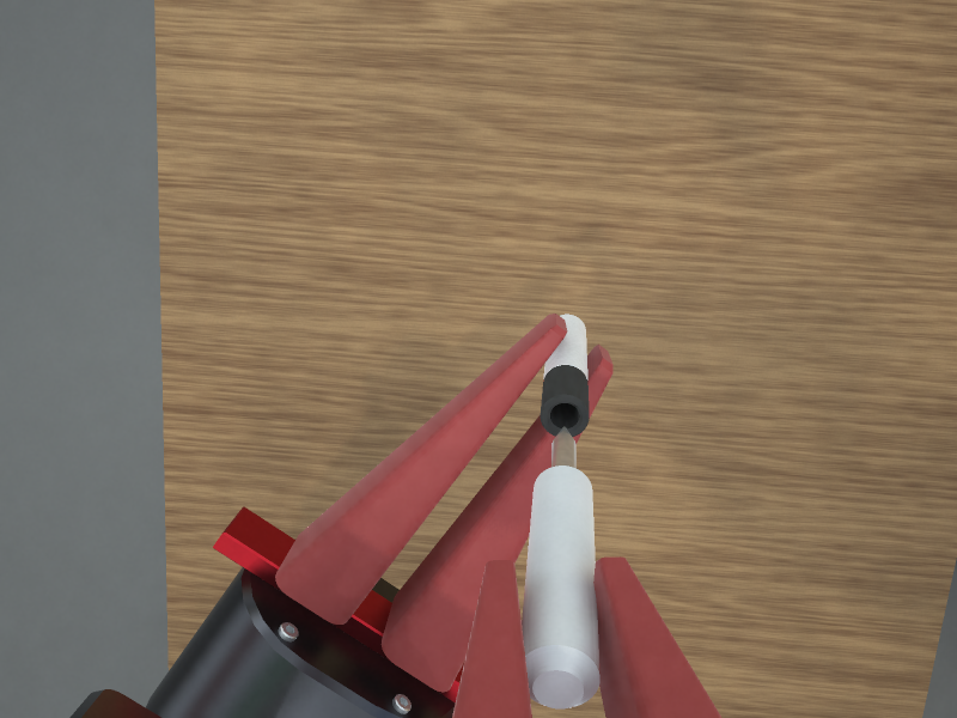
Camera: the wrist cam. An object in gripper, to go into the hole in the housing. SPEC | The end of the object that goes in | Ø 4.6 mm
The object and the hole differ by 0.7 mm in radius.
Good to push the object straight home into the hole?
Yes. It's lined up and straight, so slide it straight in.
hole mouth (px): [564, 417]
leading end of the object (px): [564, 428]
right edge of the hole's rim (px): [579, 418]
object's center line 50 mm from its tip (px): [560, 593]
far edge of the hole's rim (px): [564, 430]
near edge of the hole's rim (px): [565, 404]
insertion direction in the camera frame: [0.11, -0.39, 0.92]
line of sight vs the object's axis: 28°
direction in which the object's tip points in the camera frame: [0.11, -0.39, 0.92]
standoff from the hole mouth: 5.1 mm
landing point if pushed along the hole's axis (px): [564, 416]
